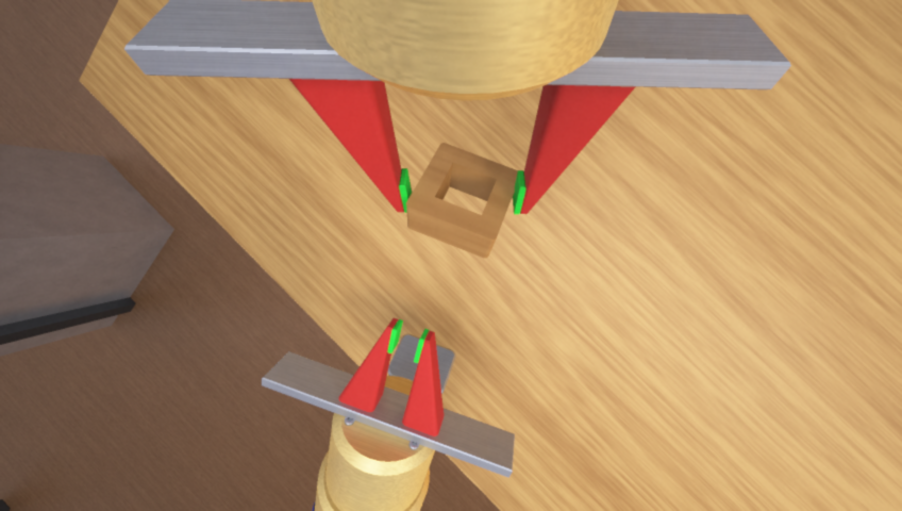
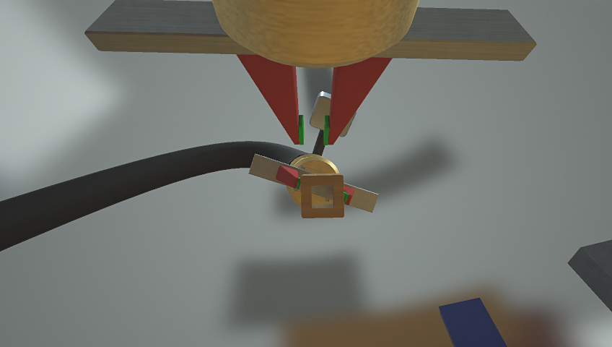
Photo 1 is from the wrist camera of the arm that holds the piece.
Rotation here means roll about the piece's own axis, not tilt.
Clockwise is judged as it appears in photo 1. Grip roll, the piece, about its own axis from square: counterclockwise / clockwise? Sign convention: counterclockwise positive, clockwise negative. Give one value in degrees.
-20
